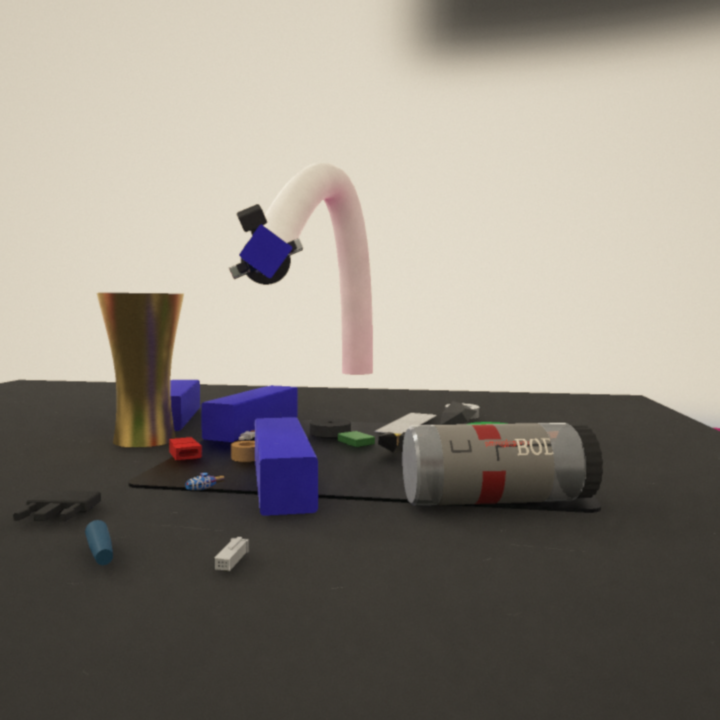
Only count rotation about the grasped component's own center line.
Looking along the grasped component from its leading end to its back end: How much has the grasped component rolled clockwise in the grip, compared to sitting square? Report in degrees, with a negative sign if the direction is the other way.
-30
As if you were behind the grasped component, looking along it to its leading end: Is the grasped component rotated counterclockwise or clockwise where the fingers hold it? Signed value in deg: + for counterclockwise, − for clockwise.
-30
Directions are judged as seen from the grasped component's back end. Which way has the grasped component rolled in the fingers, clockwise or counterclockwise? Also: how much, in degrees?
Clockwise, 30 degrees
